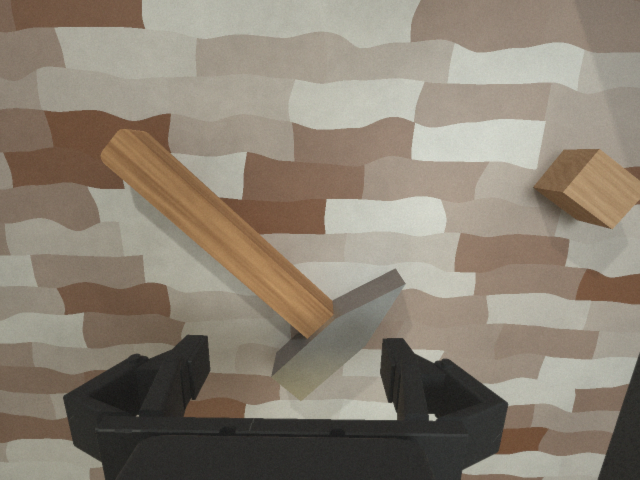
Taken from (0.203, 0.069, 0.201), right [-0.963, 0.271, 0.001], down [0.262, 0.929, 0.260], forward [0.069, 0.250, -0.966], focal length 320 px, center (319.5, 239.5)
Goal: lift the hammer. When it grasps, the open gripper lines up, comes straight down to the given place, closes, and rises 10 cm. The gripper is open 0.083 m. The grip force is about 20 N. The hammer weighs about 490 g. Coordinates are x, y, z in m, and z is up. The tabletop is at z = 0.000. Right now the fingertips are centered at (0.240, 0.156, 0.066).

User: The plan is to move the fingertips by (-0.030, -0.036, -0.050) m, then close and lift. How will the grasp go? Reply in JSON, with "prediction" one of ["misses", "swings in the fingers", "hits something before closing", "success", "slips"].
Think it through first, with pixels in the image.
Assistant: Open fingertips: (262, 240) and (400, 243)
Their height above the table: 0.016 m
Way in: a finger hits the hammer at (258, 247).
Answer: {"prediction": "hits something before closing"}

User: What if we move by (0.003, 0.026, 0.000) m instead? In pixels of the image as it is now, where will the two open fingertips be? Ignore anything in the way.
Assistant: (222, 398) and (386, 400)

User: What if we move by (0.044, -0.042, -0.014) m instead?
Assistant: (106, 287) and (271, 289)

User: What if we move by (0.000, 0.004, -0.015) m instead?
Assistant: (221, 341) and (377, 344)

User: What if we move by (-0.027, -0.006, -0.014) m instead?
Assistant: (264, 313) and (425, 316)

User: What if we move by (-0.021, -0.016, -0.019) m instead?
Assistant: (247, 296) and (406, 299)

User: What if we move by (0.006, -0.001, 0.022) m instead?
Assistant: (178, 386) and (377, 389)

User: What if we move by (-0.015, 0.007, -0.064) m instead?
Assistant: (264, 299) and (387, 301)
